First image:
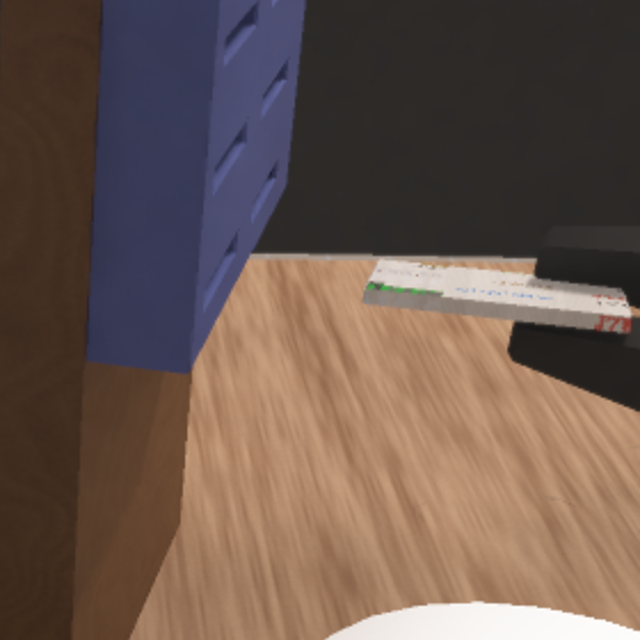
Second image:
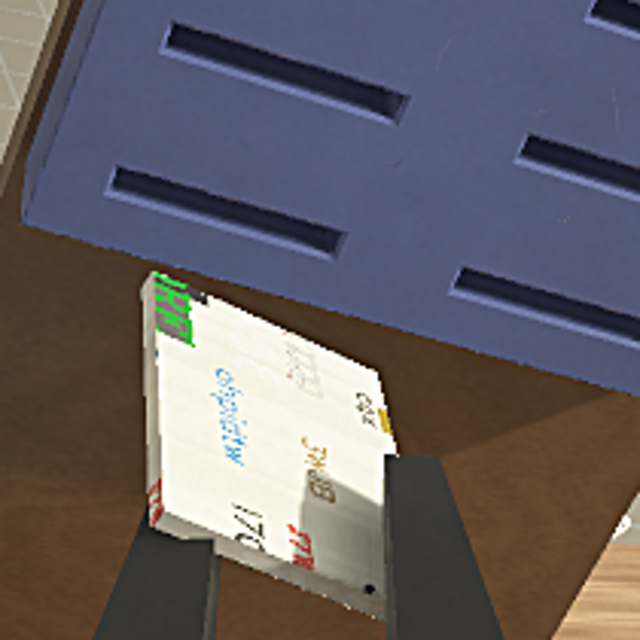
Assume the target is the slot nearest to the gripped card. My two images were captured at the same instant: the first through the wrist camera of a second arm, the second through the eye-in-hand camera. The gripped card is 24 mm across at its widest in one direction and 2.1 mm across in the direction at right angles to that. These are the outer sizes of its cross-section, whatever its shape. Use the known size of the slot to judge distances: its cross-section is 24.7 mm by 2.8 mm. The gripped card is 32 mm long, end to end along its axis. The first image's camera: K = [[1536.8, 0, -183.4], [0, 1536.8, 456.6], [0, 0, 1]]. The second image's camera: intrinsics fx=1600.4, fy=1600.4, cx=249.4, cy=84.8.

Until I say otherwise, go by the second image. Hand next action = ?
Turn the gripped card 10 degrees counterclockwise, as seen from its rear end. Move the gripped card 1.7 mm left and 0.9 mm towards the camera. Then push it straight in.
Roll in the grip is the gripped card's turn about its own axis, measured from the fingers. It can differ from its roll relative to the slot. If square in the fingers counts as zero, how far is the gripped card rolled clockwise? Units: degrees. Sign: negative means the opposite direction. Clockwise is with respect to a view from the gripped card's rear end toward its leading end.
31
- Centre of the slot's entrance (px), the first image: [221, 269]
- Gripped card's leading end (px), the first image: [370, 280]
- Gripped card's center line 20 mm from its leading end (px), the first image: [526, 296]
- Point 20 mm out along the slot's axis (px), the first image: [367, 285]
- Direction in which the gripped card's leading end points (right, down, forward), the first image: [-0.92, -0.15, 0.37]
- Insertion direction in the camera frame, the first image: [-0.92, -0.15, 0.37]
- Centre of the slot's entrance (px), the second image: [227, 213]
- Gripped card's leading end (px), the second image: [261, 329]
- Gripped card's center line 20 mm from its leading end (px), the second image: [282, 470]
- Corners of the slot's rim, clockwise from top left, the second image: [118, 169], [342, 234], [332, 256], [109, 192]
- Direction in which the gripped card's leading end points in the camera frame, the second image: [-0.08, -0.43, 0.90]
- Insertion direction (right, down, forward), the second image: [-0.08, -0.43, 0.90]
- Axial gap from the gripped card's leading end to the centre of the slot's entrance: 20.1 mm
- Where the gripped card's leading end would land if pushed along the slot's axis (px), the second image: [245, 218]
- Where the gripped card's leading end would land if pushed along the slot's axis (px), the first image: [223, 265]
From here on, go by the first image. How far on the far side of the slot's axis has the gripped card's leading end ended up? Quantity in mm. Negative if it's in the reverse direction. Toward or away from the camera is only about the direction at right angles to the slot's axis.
1.8
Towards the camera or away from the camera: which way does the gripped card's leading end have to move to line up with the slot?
Towards
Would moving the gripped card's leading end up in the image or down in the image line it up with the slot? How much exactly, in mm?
0.7 mm down
